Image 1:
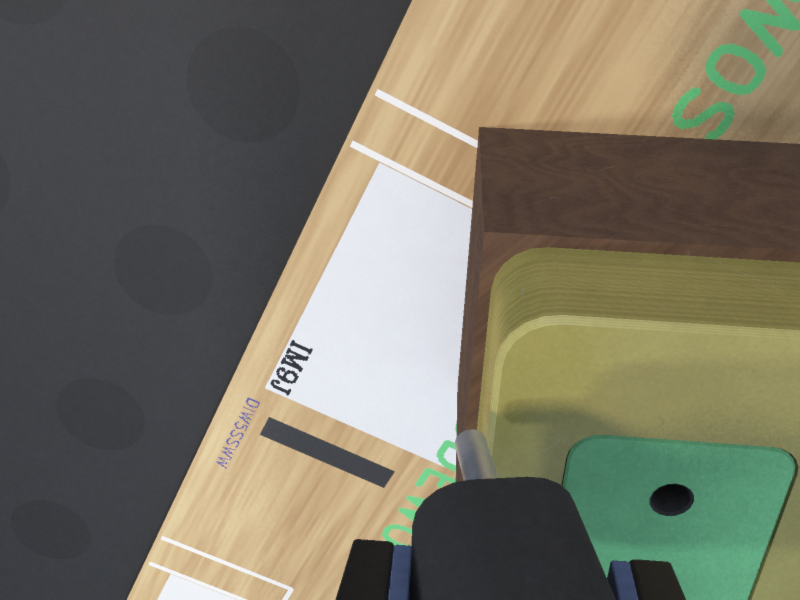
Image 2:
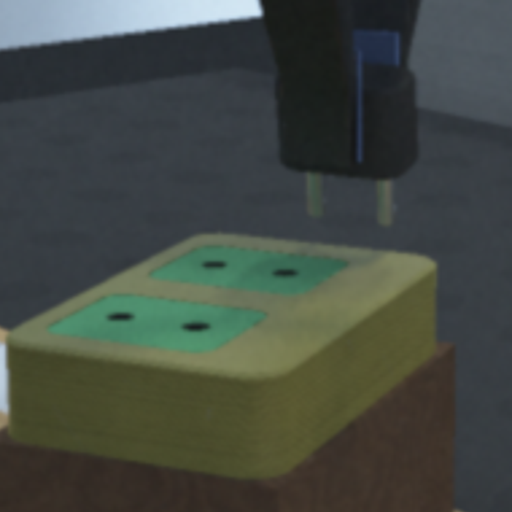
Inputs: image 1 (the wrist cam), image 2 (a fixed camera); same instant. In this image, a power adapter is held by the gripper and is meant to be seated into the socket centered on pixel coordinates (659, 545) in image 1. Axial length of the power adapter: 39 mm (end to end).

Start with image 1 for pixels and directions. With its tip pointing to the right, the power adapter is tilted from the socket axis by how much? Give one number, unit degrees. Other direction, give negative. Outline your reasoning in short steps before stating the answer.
Tip at (465, 492)
10 mm back along its center line: (478, 544)
If it were straight, that would be at (465, 545)
The difference has a component of 12.9 px to the right
At about 7.5 px/mm, that's 12.9 / 7.5 = 1.7 mm
Its tail end leans asin(1.7 / 10) = 10° that way, so its tip points to the left
Answer: -10
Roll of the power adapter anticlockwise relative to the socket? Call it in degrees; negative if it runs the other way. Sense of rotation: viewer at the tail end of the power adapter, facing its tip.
1
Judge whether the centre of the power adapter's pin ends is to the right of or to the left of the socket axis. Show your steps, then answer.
Tip at (465, 492), socket at (659, 545)
Gap along the axis ≈ 6.4 mm
Pushed straight in, it lands at (465, 463)
Its miss has a component of 179.2 px to the left
Scale that way ≈ 6.57 px/mm
Offset = 179.2 / 6.57 = 27.3 mm
Answer: Left
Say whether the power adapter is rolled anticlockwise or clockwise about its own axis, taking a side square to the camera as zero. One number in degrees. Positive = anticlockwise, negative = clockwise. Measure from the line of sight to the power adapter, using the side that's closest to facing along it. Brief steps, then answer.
Across its tip, its midline runs from (451, 493) to (479, 491)
Square to the camera, that would run from (451, 496) to (479, 489)
So it's rolled about 14° clockwise
Answer: -14
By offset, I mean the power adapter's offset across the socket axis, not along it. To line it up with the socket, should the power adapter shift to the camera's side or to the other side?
the other side
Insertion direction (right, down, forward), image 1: [0.08, -0.48, 0.87]
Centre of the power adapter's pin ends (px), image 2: (352, 219)
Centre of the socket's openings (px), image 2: (249, 268)
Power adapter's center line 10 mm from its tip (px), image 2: (350, 182)
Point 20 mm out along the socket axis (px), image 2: (248, 188)
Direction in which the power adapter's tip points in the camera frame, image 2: [0.06, 0.93, 0.36]
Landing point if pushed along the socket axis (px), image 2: (352, 243)
